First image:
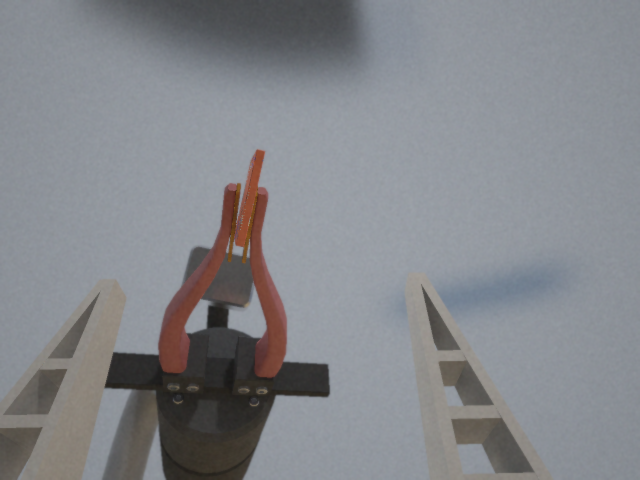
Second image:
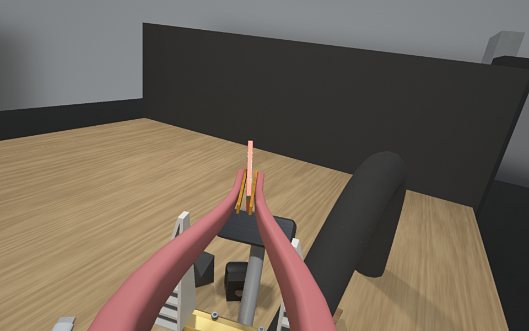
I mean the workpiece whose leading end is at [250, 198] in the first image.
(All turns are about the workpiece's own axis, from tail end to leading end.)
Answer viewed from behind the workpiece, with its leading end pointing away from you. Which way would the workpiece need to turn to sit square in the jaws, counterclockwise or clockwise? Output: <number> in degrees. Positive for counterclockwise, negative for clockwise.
-6
